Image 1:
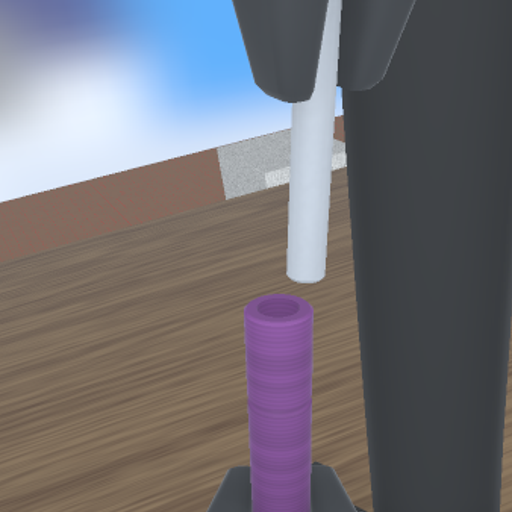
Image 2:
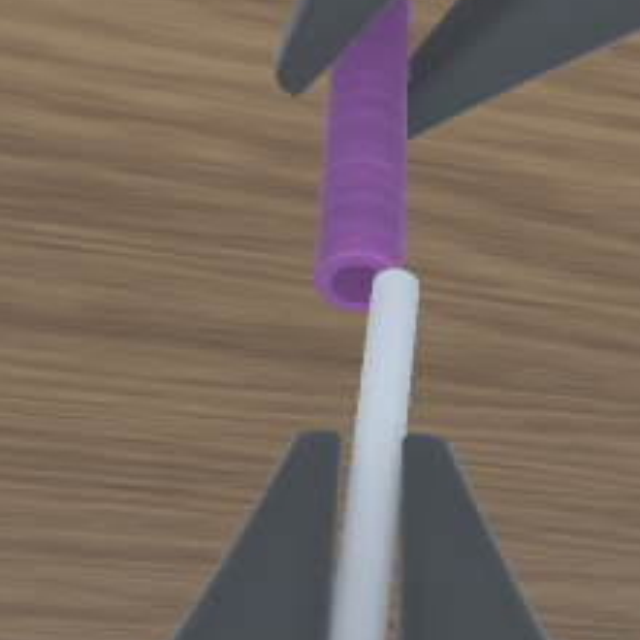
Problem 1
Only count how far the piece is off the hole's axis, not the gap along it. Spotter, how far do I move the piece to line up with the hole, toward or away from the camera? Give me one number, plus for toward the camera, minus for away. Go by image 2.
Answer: -10 mm

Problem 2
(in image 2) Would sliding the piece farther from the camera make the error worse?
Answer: No

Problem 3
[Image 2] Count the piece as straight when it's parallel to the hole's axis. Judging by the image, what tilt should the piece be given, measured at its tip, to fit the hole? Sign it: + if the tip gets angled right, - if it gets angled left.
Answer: -3°

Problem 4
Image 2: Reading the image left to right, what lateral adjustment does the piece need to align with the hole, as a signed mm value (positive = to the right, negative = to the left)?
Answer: -4 mm
